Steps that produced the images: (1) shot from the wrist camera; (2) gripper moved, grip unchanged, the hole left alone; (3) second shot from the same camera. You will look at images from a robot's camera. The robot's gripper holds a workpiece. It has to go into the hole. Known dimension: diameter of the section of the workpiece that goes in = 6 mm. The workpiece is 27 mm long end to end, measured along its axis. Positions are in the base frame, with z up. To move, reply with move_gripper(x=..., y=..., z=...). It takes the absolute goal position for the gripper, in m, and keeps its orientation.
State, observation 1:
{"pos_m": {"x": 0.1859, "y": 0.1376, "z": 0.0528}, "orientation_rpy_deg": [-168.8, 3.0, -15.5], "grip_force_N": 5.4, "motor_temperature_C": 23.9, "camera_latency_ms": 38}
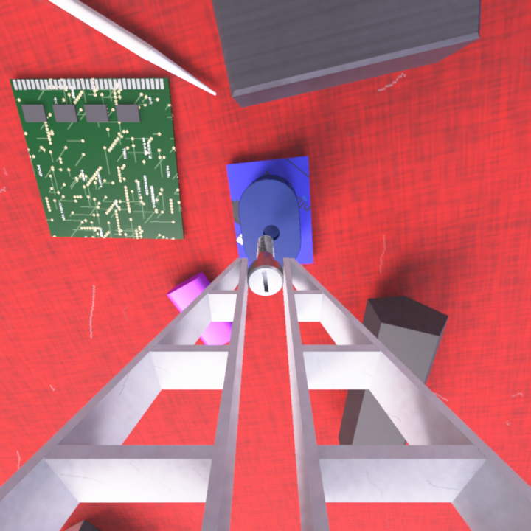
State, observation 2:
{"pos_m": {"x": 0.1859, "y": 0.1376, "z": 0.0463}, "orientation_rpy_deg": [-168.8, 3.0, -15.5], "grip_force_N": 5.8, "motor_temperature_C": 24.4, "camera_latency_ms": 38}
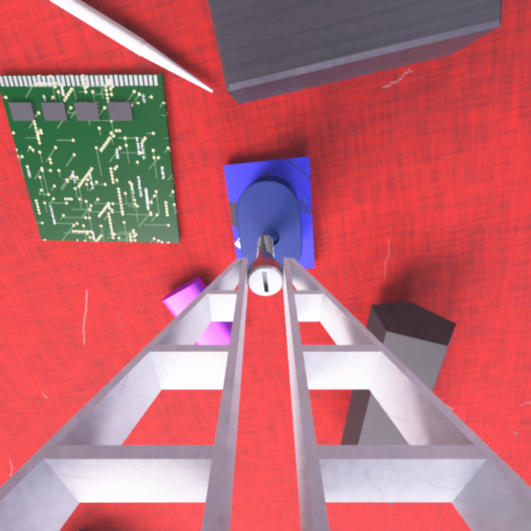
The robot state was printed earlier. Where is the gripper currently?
{"x": 0.1859, "y": 0.1376, "z": 0.0463}
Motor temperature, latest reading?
24.4 C
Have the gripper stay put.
move_gripper(x=0.1859, y=0.1376, z=0.0463)
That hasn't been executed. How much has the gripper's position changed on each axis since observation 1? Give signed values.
{"x": 0.0000, "y": 0.0000, "z": -0.0065}
